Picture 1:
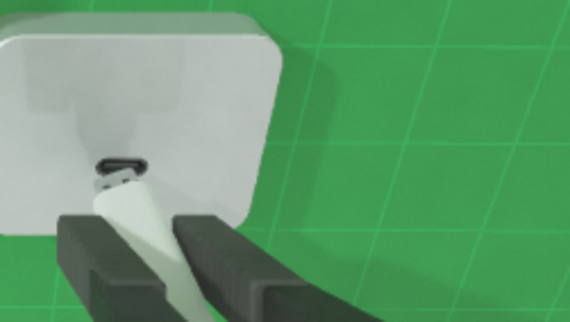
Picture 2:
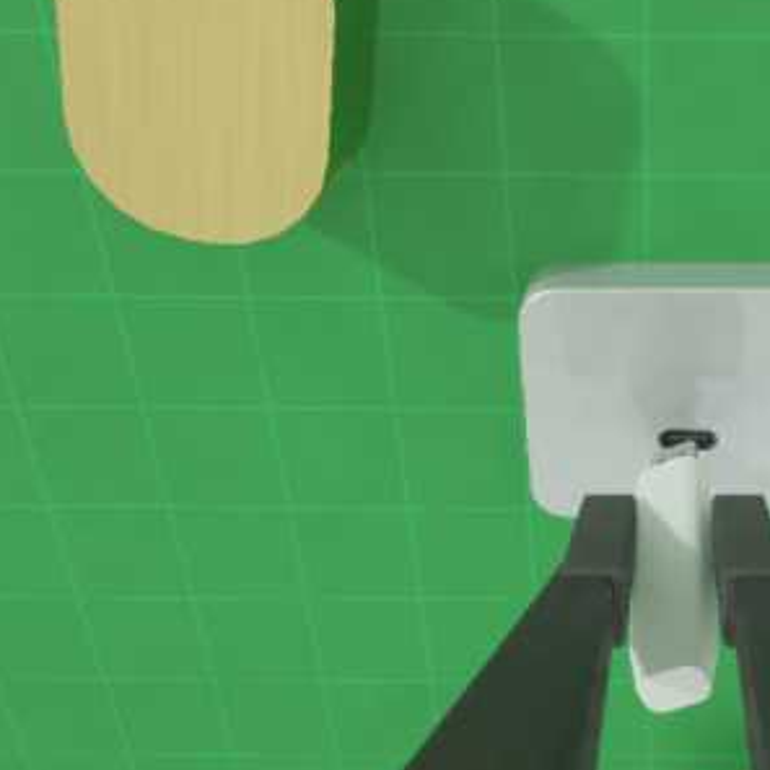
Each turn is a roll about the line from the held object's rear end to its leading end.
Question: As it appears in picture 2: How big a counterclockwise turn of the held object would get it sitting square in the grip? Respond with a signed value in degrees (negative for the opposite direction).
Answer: -24

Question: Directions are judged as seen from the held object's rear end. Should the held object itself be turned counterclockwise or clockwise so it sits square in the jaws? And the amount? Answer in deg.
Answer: 24 degrees clockwise

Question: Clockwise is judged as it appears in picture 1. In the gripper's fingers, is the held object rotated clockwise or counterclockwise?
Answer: Counterclockwise

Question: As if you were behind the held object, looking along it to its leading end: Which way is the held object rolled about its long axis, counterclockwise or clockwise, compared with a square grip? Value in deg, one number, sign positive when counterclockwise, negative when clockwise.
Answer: 24
